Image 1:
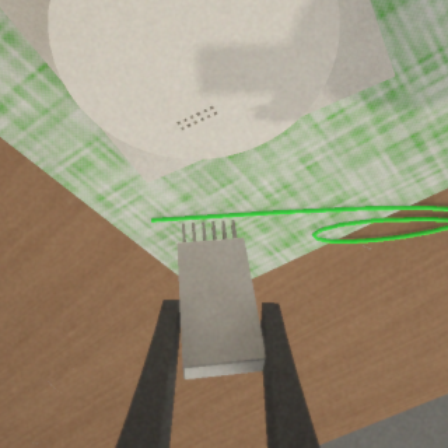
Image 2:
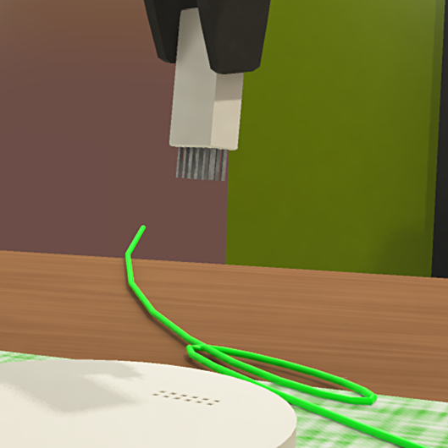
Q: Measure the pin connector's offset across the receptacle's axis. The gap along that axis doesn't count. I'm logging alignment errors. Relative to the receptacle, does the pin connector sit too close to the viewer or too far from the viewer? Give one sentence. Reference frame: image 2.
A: It sits too far from the viewer.
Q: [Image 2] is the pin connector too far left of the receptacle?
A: no
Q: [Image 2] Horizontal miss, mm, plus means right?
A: 1.6 mm
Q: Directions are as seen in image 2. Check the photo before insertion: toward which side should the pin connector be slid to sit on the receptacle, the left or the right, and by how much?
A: The left, 1.6 mm
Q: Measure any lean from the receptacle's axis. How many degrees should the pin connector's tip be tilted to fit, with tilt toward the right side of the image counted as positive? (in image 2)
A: 3°
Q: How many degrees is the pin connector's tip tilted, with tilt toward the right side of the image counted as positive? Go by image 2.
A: -3°
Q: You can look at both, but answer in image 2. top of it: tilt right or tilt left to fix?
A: left
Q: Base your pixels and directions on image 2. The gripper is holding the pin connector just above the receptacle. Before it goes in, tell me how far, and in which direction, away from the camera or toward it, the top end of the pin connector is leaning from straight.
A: 7 degrees, away from the camera
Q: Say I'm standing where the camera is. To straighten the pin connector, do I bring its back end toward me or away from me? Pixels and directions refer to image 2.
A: Toward
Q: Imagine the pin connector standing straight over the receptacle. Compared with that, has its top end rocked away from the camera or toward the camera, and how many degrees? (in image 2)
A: Away from the camera, 7 degrees.
